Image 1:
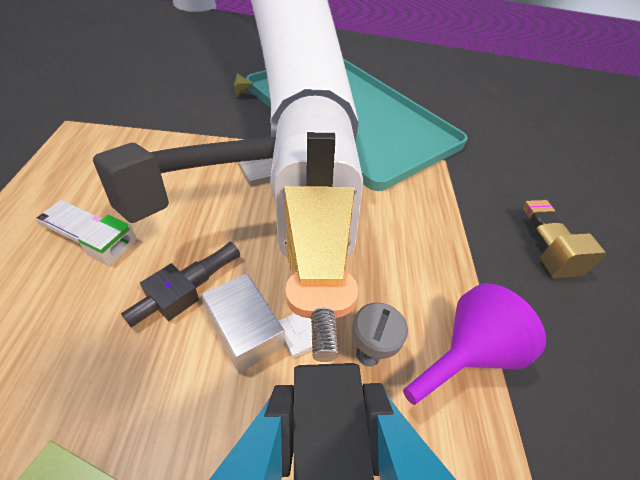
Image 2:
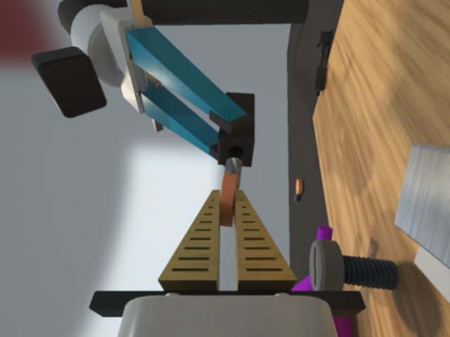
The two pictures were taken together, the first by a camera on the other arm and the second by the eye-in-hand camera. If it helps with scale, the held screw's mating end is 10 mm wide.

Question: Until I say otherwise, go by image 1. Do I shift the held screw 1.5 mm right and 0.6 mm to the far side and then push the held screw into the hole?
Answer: No. That move goes the wrong way. Swing the held screw's rear end 2.4° to the far side, pivoting on its tip. Shift the held screw 1.5 mm left and 0.6 mm to the far side. Then push it straight in.
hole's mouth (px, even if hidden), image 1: [322, 376]
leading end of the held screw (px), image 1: [325, 356]
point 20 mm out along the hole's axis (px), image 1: [319, 328]
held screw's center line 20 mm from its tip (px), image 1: [322, 310]
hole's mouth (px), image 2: [236, 153]
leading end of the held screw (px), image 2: [234, 163]
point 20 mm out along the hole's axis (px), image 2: [234, 176]
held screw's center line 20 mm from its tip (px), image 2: [230, 187]
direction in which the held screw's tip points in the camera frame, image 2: [0.12, -0.70, 0.70]
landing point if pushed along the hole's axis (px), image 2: [234, 155]
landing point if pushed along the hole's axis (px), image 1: [326, 376]
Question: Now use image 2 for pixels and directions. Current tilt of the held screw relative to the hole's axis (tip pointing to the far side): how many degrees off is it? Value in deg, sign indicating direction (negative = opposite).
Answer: -0.2
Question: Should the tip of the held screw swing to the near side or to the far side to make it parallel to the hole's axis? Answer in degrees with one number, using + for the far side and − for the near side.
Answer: 0.2
